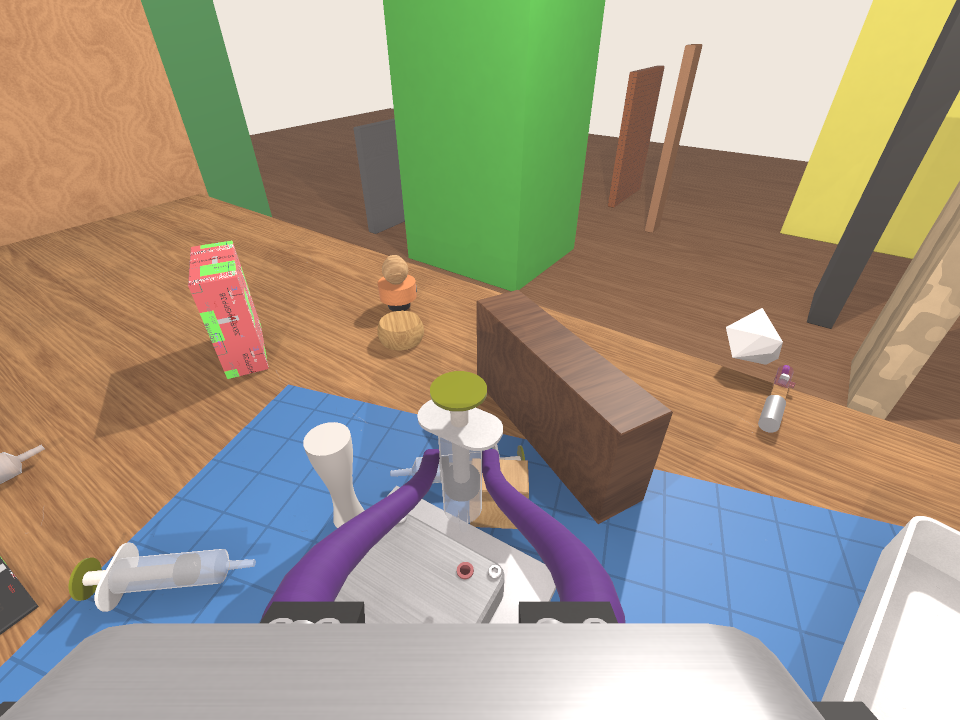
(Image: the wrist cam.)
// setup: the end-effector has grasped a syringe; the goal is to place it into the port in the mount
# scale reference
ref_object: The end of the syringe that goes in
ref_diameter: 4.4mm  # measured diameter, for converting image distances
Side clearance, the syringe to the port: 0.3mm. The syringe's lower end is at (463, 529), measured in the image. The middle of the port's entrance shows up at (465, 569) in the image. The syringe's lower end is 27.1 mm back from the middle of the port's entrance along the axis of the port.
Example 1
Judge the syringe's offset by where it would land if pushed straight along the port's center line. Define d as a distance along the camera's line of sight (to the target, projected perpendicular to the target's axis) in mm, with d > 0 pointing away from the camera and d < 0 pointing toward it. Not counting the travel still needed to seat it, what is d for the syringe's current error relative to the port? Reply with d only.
3.8

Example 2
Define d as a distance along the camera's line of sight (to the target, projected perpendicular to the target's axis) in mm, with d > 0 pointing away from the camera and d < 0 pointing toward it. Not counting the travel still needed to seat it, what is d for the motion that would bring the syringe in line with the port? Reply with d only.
-3.8

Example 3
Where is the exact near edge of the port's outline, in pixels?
(465, 574)

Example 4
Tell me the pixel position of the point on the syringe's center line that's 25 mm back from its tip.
(462, 493)

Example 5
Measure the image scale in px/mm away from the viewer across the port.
2.0

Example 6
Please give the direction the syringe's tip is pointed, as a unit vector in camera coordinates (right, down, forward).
[0.00, 0.80, 0.60]

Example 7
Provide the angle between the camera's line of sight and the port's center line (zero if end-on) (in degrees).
28.9°

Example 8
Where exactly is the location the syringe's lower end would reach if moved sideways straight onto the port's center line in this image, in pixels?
(463, 536)

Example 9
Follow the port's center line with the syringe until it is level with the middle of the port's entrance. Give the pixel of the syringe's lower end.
(464, 562)
